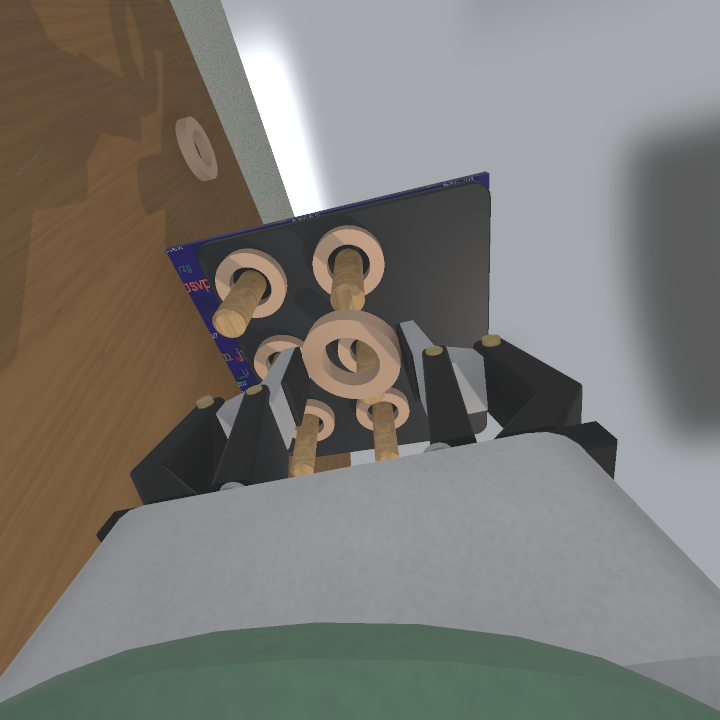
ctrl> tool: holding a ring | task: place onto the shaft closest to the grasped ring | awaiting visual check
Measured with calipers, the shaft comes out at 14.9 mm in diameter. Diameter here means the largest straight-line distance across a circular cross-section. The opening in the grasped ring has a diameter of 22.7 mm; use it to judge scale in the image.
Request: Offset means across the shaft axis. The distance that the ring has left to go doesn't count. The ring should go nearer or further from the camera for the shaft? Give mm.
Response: Nearer, 10.9 mm.
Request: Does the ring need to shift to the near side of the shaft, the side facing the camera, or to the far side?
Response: near
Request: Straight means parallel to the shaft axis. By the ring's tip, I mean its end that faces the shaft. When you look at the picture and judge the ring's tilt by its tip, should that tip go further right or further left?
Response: The tip should go further left.
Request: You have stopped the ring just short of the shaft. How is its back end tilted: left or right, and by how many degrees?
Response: Left, 10°
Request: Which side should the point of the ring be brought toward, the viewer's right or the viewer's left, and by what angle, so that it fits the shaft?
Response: The viewer's left, 10°
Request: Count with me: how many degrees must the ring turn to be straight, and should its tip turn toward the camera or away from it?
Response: 2 degrees, away from the camera.
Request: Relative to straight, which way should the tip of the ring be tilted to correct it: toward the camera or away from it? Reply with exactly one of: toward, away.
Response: away
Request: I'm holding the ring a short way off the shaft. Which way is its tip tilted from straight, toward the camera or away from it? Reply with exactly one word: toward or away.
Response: toward
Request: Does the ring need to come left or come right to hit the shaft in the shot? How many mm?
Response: Left, 2.7 mm
